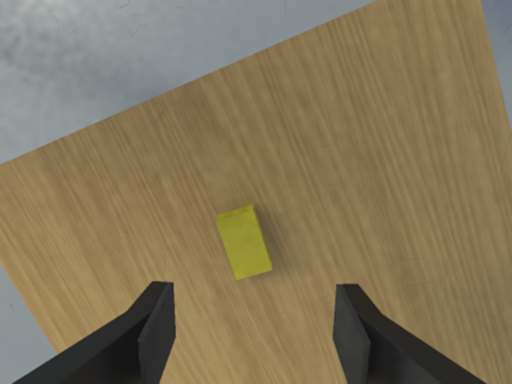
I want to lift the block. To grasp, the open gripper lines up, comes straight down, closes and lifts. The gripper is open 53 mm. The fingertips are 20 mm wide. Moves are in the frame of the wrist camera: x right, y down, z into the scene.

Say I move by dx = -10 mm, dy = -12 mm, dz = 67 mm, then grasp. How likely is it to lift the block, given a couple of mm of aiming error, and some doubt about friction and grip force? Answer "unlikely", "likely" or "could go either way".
could go either way
